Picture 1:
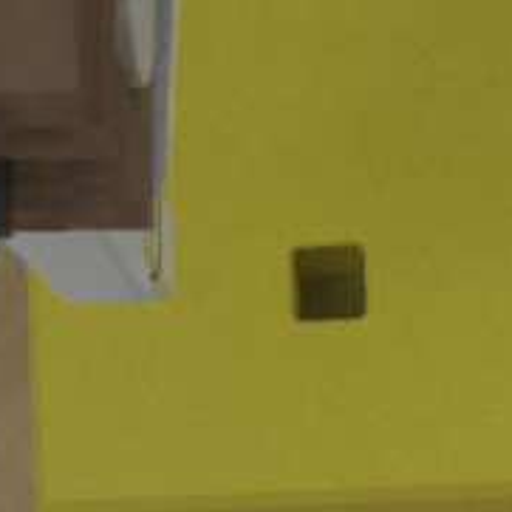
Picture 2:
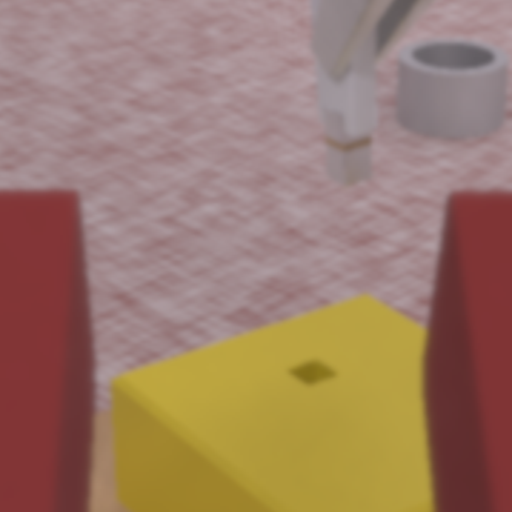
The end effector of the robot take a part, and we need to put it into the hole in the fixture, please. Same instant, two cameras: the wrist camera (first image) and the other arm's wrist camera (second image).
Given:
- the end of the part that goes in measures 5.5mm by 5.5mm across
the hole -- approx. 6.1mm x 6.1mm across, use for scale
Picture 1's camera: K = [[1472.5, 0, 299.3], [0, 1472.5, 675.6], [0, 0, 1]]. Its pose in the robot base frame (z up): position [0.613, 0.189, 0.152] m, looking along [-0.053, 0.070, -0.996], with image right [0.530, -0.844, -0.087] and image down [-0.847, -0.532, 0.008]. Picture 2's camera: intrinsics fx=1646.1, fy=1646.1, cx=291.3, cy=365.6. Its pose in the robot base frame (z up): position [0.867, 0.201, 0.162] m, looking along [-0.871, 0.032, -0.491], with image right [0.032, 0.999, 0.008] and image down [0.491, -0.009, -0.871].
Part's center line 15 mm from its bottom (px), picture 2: [346, 88]
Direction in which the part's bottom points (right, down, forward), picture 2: [0.05, 0.87, 0.49]
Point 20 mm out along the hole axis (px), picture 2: [314, 260]
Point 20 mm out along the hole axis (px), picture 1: [308, 207]

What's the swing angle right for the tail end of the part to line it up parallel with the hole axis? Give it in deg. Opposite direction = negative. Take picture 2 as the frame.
4

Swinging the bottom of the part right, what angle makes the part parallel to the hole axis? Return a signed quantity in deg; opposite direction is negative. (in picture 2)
-4
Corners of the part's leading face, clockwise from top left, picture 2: [325, 177], [353, 168], [373, 178], [345, 187]
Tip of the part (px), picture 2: [349, 177]
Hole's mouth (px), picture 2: [312, 371]
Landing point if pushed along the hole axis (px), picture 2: [345, 340]
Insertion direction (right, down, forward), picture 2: [-0.01, 0.87, 0.49]
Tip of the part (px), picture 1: [129, 257]
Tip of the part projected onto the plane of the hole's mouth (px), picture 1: [201, 354]
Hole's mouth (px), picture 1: [328, 282]

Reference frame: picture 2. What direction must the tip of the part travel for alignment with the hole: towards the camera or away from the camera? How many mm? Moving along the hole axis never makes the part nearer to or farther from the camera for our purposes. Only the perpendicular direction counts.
Towards, 11 mm

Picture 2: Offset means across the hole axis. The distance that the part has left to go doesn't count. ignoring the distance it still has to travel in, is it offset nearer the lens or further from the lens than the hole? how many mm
further from the lens, 11 mm

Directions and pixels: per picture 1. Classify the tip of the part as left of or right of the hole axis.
Left

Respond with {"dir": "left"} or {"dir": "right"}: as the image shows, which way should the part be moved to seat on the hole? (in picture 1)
{"dir": "right"}

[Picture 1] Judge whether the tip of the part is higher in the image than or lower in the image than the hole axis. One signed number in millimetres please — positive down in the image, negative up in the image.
6

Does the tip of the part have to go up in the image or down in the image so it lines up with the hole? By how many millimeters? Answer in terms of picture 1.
Up, 6 mm

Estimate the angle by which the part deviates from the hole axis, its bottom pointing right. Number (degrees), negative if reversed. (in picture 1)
-3
